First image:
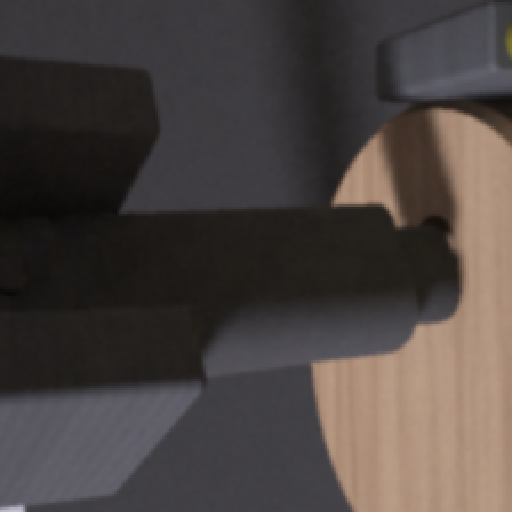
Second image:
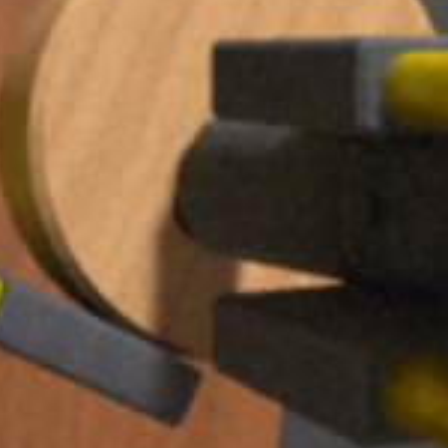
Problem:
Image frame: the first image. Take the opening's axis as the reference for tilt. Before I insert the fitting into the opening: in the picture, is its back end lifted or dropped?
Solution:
Dropped
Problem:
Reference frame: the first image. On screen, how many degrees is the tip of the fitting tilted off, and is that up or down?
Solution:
3°, up
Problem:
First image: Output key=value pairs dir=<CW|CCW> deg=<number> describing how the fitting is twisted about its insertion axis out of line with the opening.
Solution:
dir=CCW deg=25
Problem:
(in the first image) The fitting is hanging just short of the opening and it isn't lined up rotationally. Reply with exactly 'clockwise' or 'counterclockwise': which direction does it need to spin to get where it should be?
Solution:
clockwise
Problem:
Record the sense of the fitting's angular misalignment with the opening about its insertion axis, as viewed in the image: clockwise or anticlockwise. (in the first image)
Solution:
anticlockwise
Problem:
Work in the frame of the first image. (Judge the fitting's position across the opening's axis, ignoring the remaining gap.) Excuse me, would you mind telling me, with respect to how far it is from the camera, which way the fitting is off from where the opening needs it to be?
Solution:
Too near the camera
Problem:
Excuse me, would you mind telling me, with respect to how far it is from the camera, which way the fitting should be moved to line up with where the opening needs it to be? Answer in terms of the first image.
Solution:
Farther from the camera
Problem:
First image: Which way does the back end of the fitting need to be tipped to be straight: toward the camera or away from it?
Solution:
The back end needs to be tipped toward the camera.
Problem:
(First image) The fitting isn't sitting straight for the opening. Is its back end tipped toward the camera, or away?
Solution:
Away
